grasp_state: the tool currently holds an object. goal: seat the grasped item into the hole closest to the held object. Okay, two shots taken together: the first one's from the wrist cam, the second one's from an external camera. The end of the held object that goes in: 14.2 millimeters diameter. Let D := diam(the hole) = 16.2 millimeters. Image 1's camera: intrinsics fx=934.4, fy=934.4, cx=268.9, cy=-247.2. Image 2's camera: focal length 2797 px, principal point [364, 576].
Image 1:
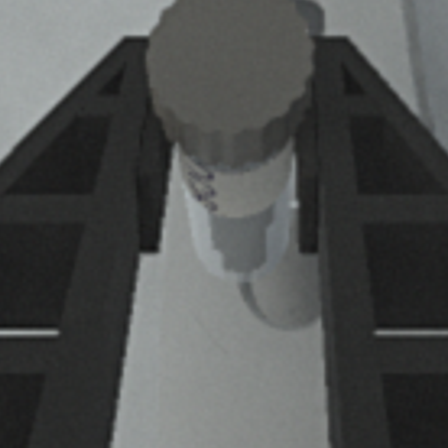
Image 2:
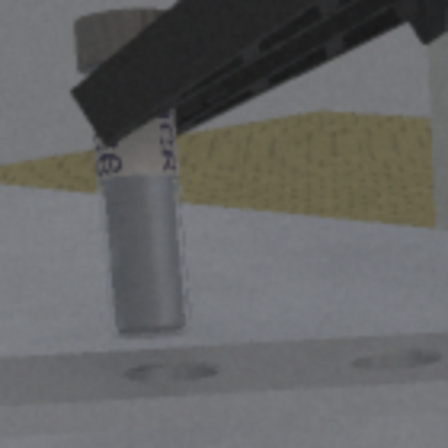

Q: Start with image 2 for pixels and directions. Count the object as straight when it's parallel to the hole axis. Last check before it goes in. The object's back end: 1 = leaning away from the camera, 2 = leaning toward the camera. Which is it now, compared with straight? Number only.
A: 1
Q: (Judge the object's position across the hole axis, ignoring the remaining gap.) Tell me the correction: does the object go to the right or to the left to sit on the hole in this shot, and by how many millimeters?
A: To the right, 3.2 millimeters
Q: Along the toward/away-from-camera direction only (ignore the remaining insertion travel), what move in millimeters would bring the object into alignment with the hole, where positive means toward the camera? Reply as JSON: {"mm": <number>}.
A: {"mm": -5.6}
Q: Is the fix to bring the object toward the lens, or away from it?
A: Away from the lens, 5.6 mm.
